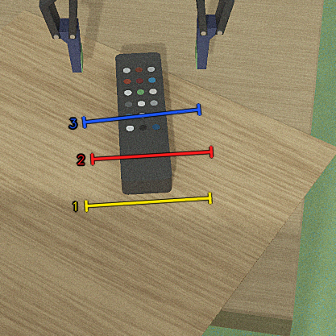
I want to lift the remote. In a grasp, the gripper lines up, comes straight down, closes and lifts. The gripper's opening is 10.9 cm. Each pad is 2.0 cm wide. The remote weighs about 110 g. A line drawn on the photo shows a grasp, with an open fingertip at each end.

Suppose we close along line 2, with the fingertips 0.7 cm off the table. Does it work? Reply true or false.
true
